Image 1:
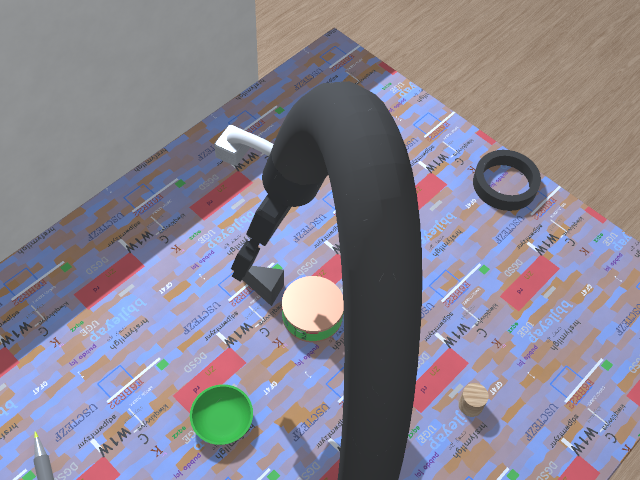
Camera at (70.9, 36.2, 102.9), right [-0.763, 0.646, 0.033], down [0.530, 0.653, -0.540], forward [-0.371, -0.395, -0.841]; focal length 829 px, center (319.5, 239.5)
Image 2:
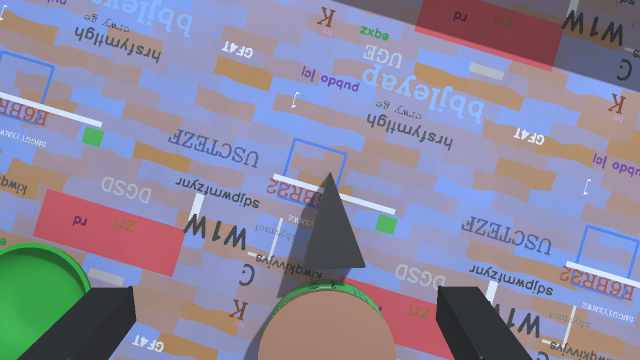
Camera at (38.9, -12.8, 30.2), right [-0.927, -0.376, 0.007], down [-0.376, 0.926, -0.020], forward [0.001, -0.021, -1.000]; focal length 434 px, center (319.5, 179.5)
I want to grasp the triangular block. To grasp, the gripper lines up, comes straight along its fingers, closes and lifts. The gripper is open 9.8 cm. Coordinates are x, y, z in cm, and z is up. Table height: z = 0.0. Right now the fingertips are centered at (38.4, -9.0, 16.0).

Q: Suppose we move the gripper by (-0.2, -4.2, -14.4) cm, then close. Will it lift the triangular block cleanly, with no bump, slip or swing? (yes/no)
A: yes

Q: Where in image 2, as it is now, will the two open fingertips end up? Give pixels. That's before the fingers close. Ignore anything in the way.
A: (253, 187) and (402, 187)

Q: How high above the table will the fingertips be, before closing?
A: 1.7 cm

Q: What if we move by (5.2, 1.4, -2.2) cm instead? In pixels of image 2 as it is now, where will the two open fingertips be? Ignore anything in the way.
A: (17, 269) and (278, 268)

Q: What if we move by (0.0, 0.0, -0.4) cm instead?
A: (139, 300) and (433, 299)

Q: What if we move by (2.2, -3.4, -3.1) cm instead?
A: (149, 182) and (396, 182)

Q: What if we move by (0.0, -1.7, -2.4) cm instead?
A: (178, 245) and (435, 245)

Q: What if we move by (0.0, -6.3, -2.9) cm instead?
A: (227, 134) and (476, 134)

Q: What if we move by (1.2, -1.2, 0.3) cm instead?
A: (110, 255) and (418, 255)

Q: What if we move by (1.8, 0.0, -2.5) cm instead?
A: (118, 267) and (373, 267)
